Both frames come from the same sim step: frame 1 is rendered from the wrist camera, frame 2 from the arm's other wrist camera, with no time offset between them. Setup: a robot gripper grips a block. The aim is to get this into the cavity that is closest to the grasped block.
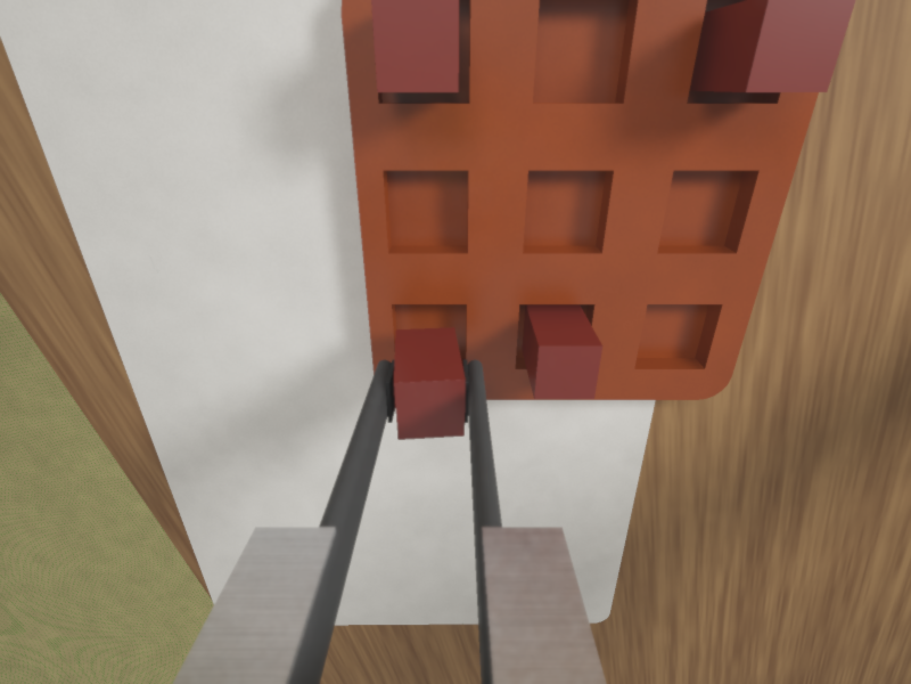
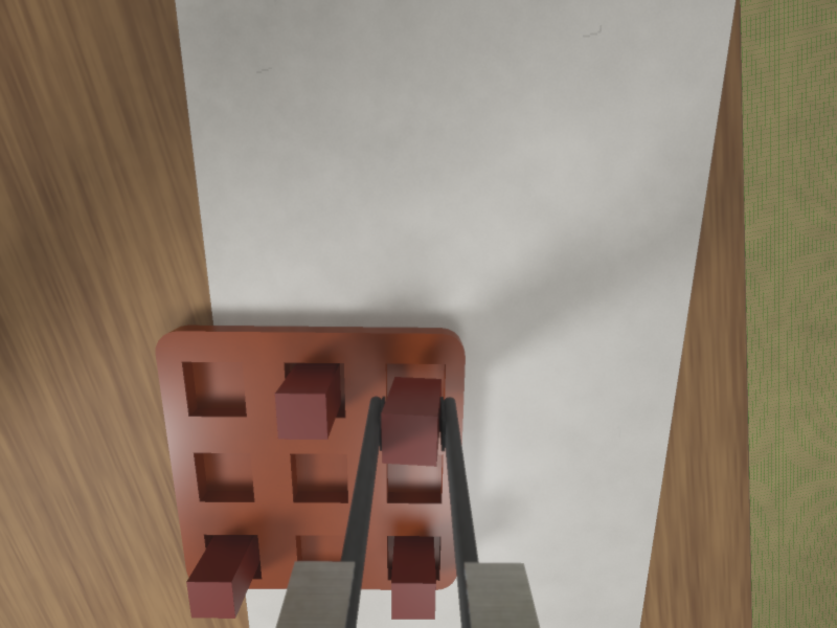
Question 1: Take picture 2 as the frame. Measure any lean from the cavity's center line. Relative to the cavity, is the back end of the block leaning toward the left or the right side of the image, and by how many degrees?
Toward the left side, 5 degrees
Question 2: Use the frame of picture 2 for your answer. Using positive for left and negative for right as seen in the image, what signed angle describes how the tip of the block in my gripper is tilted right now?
-5°
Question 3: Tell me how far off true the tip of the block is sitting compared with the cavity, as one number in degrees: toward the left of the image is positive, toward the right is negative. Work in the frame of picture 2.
-5°
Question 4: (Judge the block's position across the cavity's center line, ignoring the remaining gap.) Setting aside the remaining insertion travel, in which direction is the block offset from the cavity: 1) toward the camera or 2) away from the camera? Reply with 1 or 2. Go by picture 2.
1
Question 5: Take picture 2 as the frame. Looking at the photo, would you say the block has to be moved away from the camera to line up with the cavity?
Yes
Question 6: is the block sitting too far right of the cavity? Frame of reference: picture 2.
yes
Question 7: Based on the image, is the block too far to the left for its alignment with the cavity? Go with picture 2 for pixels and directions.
No
